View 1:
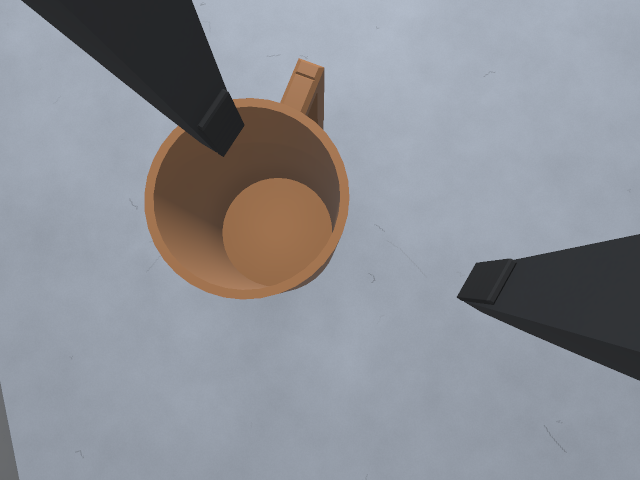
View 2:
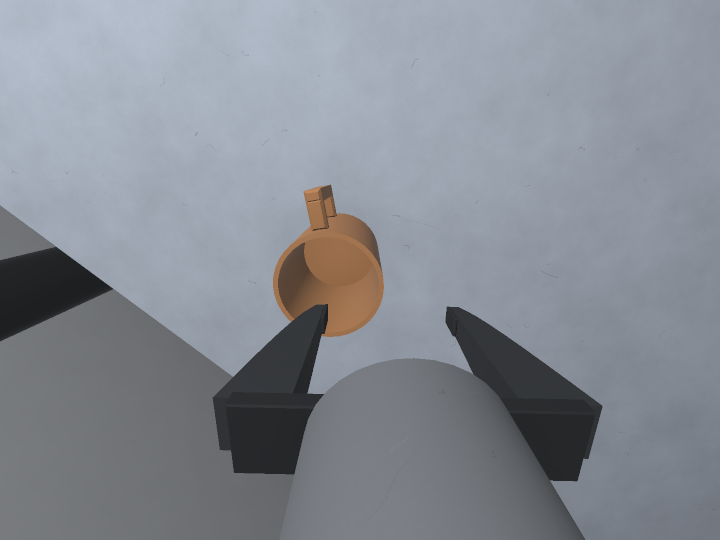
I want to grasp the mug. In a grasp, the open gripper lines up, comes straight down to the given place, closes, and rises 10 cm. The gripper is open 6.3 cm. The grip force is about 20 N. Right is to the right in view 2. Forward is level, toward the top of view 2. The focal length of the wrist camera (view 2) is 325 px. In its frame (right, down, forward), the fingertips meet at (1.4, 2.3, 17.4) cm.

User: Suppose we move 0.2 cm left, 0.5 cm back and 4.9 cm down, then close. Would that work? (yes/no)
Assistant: no

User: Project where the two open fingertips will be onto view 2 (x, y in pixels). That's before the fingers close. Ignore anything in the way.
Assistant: (333, 289) and (425, 290)

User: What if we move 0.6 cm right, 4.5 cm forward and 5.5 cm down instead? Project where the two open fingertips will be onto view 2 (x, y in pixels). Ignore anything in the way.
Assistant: (343, 215) and (439, 216)

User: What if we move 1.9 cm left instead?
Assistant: (293, 311) and (410, 313)
